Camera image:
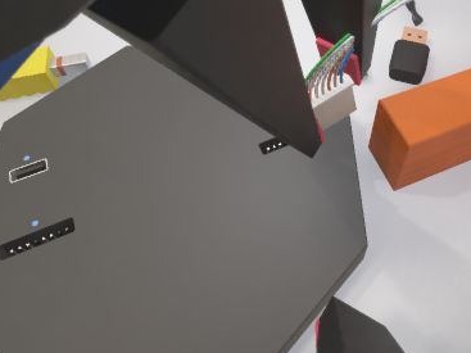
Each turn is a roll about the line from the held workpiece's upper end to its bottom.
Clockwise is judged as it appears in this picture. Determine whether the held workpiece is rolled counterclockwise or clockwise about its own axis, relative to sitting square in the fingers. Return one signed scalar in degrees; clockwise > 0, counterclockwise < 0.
27

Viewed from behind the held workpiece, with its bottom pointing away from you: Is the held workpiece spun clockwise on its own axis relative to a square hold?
Yes

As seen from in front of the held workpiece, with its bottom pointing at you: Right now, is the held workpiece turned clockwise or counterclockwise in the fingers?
Counterclockwise
